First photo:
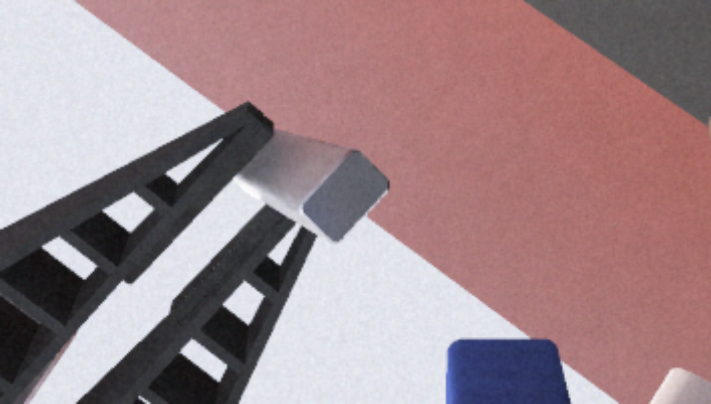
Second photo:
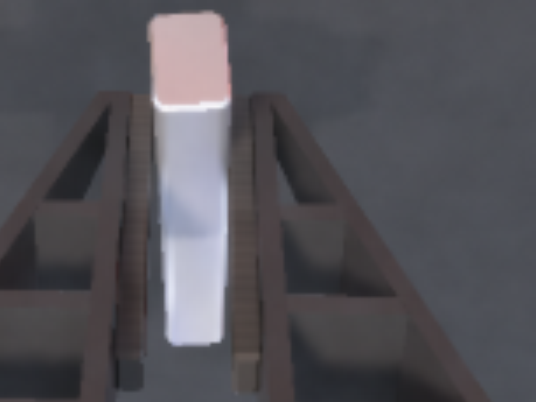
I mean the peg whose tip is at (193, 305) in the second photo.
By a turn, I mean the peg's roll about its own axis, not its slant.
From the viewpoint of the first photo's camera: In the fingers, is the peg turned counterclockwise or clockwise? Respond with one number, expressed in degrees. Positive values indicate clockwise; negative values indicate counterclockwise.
4

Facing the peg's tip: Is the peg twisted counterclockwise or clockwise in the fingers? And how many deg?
Clockwise, 4°

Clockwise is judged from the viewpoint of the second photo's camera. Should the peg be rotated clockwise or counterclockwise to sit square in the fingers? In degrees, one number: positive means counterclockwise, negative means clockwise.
-4
